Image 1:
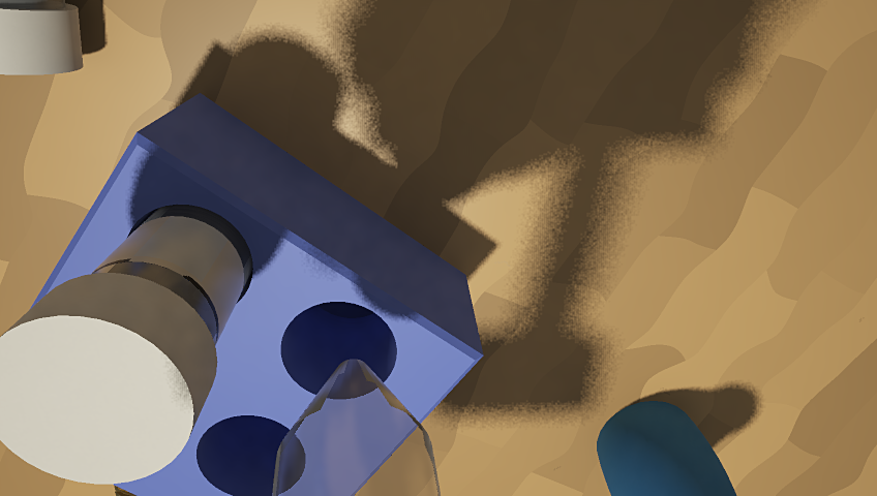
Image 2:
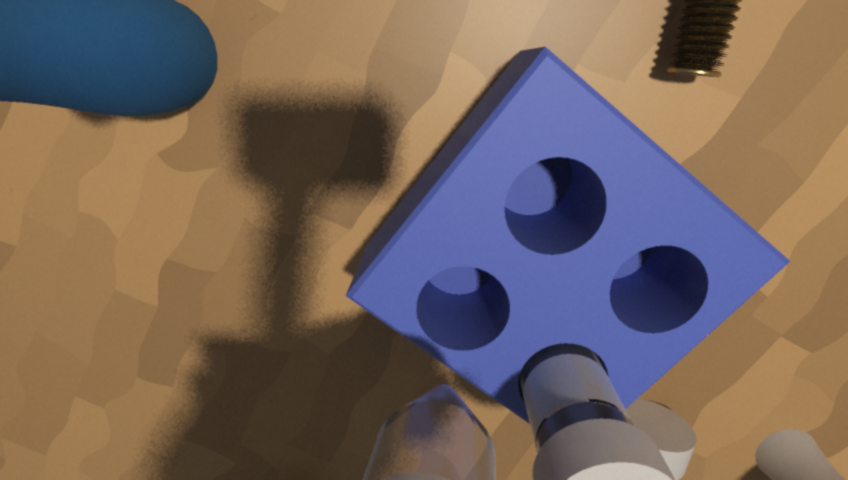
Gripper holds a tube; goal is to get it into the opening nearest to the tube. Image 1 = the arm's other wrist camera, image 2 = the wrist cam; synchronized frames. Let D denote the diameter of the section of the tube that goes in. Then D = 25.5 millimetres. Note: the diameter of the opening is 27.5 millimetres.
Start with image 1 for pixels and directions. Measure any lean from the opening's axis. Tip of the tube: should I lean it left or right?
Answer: Right.
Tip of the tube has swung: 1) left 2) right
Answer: 1
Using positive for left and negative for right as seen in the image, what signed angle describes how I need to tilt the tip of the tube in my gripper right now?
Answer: -6°
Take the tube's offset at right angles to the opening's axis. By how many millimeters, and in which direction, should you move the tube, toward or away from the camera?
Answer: 12.4 mm away from the camera
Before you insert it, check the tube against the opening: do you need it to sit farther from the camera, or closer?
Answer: Farther
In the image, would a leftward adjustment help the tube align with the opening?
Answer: Yes
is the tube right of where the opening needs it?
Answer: yes
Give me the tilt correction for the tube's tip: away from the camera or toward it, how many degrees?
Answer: Away from the camera, 4°
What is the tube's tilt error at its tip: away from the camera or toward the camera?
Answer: The tip is off by 4° toward the camera.
